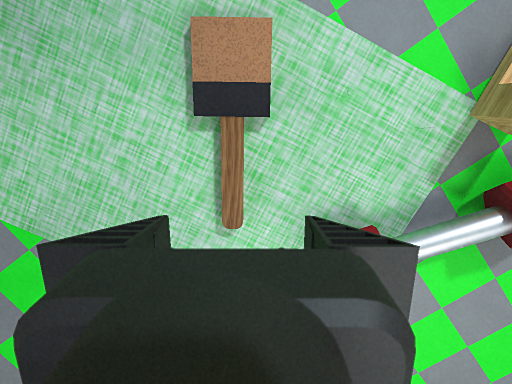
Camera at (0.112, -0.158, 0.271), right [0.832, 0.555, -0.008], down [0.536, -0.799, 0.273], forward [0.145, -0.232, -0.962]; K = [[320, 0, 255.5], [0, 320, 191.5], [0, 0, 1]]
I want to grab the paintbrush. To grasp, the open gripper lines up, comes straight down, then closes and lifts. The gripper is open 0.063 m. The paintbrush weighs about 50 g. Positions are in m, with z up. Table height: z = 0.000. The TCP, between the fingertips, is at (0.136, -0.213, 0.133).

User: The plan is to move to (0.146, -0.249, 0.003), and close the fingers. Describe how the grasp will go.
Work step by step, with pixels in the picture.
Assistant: Open fingertips: (197, 211) and (268, 211)
Their height above the table: 0.003 m
Way in: clear.
The fingers overlap it by 0.009 m from their tips.
Width at the pads: 0.017 m
Once gripped, the pads press on it head-on.
Weight: about 50 g
Center of mass: (232, 106), 0.090 m horizontally from the middle of where it's gripped
The pads can hold that.
Answer: It's held firmly, and lifts cleanly.
